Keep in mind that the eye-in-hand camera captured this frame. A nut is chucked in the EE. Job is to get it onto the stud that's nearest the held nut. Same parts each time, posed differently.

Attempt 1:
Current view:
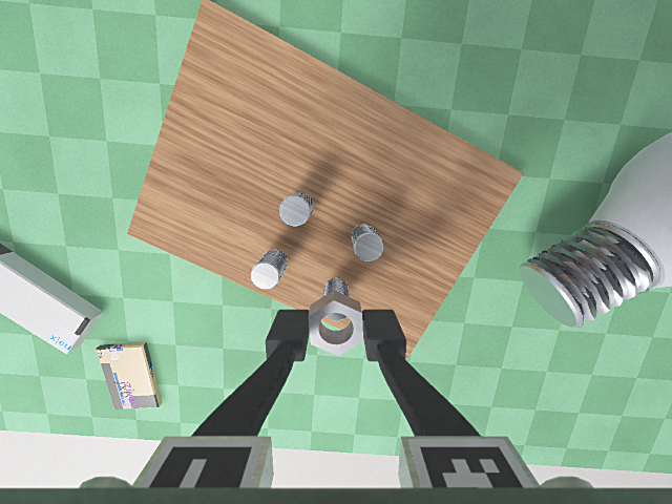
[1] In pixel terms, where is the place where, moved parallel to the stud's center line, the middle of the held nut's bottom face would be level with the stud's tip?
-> (336, 308)
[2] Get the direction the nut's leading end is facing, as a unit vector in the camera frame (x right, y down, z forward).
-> [0.00, -0.25, 0.97]

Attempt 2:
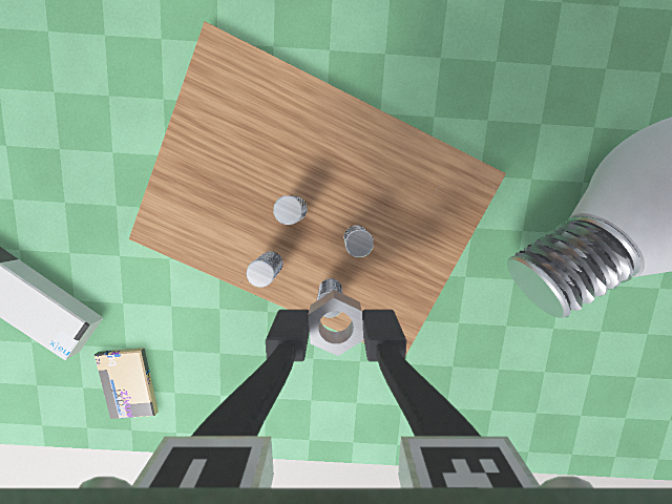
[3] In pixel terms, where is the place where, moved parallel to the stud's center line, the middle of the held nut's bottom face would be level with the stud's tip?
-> (336, 307)
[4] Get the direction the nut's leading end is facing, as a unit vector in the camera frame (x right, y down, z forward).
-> [0.00, -0.17, 0.98]

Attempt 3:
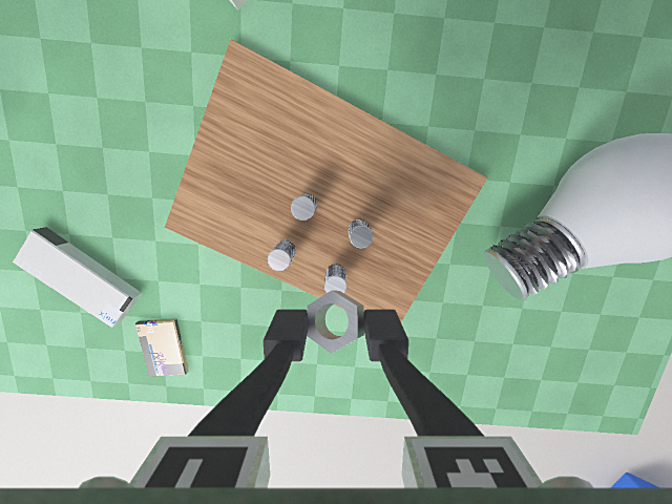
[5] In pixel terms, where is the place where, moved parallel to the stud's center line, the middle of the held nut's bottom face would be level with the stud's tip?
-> (339, 284)
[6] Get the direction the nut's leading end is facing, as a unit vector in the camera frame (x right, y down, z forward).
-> [0.33, 0.15, 0.93]

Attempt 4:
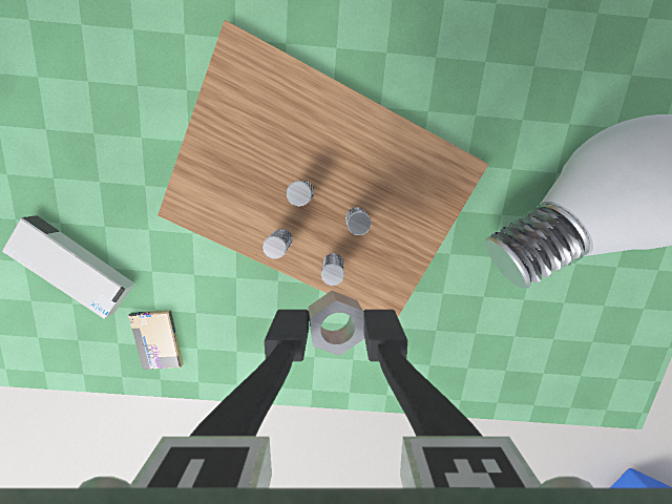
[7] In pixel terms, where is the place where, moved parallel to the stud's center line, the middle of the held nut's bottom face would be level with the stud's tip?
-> (334, 284)
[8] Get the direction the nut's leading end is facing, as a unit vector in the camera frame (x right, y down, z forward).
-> [-0.16, -0.25, 0.96]

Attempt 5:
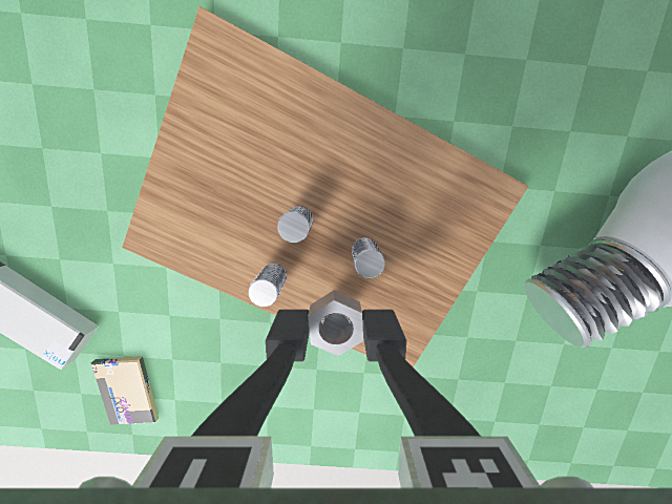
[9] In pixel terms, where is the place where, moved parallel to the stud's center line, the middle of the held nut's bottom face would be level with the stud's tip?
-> (336, 313)
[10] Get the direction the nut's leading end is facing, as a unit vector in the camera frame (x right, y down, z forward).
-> [0.00, -0.25, 0.97]
